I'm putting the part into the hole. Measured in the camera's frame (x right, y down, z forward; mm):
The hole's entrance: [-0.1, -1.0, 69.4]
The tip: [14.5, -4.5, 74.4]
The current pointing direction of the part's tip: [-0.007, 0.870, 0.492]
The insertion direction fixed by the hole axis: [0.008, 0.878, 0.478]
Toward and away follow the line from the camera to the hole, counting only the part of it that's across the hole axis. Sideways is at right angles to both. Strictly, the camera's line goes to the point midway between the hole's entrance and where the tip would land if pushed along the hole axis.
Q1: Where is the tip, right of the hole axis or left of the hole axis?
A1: right

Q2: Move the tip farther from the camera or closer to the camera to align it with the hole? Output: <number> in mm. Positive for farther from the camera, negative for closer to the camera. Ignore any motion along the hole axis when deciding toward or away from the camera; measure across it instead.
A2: -7.5

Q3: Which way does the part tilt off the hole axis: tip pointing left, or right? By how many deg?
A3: left, 1°

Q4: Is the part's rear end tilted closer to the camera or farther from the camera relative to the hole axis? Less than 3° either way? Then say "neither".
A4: neither
